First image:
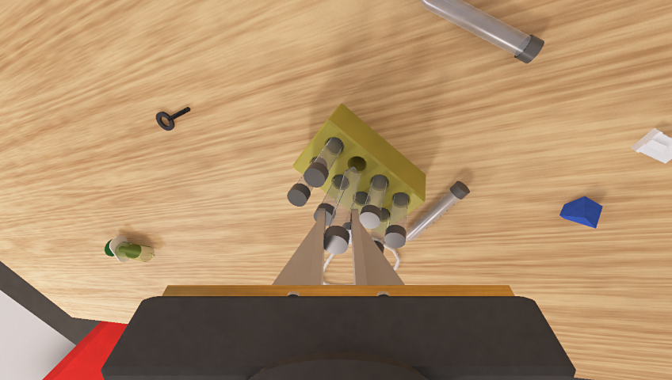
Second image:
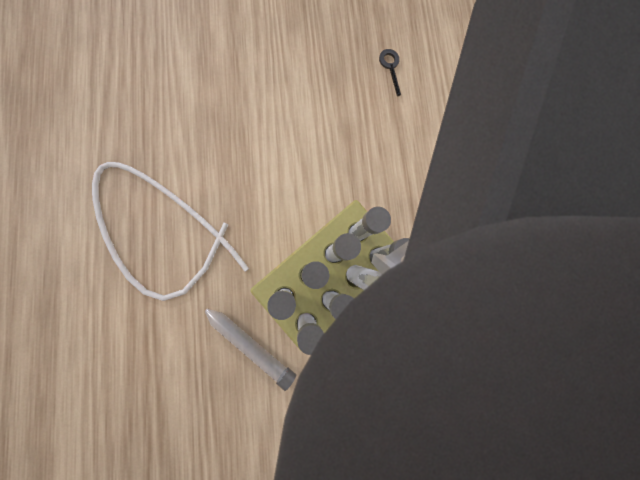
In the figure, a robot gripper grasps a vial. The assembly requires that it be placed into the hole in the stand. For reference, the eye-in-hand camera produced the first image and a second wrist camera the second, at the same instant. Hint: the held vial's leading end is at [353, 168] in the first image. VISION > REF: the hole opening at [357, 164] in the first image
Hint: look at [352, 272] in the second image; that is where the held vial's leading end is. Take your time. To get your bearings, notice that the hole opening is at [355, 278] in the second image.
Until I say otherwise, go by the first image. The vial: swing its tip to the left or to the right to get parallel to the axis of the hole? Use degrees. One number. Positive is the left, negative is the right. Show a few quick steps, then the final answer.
Tip at [353, 168]
50 mm back along its center line: [342, 211]
If it were straight, that would be at [334, 211]
The difference has a component of 8.1 px to the right
At about 1.76 px/mm, that's 8.1 / 1.76 = 4.6 mm
Its tail end leans asin(4.6 / 50) = 5° that way, so its tip points to the left
Answer: -5
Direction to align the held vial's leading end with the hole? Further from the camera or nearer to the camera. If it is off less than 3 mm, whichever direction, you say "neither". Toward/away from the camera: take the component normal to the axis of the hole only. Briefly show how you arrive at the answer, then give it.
The first image: tip at [353, 168], hole at [357, 164]
The second image: tip at [352, 272], hole at [355, 278]
Let g be the gap along the axis, d the offset away from the first image's camera, and s the offset to the right in the first image
s ≈ -1.6 mm
In the first image it looks 3.5 mm out along the axis: 0.52 g + 0.85 d + 0.01 s = 3.5
In the second image it looks -2.6 mm out along the axis: 0.23 g - 0.86 d - 0.46 s = -2.6
Solving: g = 0.3 mm, d = 4.0 mm
Answer: Nearer
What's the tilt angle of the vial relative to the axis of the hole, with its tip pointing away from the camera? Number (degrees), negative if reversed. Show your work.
If it were straight, the vial would be seen about 32° from end-on
It's seen about 30° from end-on
Its tail end leans 32 - 30 = 2° nearer to the camera, so its tip points further from the camera
Answer: 2
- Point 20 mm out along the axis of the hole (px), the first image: [351, 179]
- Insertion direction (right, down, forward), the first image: [0.26, -0.57, 0.78]
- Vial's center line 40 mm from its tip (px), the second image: [369, 280]
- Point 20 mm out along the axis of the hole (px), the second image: [364, 278]
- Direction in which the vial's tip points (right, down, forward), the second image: [-0.09, 0.03, 0.99]
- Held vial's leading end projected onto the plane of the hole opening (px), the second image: [351, 272]
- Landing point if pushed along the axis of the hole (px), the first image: [353, 168]
